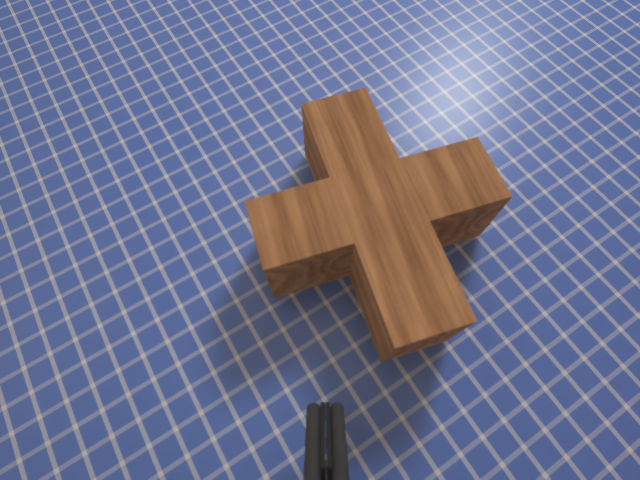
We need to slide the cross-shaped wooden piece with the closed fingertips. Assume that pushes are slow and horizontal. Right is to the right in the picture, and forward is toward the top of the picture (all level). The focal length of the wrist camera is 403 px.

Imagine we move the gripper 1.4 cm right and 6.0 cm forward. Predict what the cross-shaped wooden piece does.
It slides along with almost no turn.

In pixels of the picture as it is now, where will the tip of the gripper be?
(363, 234)
